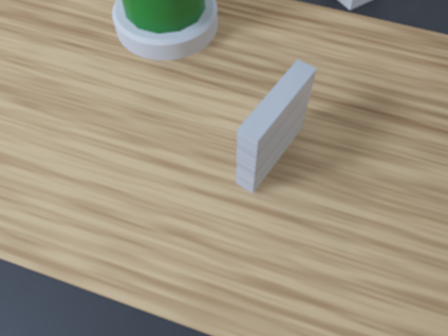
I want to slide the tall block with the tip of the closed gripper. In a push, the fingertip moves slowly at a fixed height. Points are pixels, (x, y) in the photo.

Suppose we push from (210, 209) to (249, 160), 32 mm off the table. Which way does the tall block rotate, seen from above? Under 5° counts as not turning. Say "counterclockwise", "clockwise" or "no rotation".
no rotation
